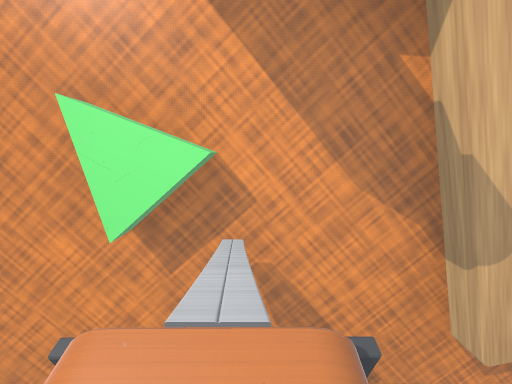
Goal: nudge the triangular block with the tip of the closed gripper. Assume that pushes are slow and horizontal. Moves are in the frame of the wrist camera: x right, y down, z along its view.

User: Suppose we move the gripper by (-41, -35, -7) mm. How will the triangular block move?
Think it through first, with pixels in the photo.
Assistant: The push goes from (233, 243) to (151, 179).
In the photo, it goes mostly left.
The center of mass is at (136, 164).
The push's line passes through the center of mass.
Pushing left, through the center of mass, slides it with almost no turn.
Answer: It slides along with almost no turn.
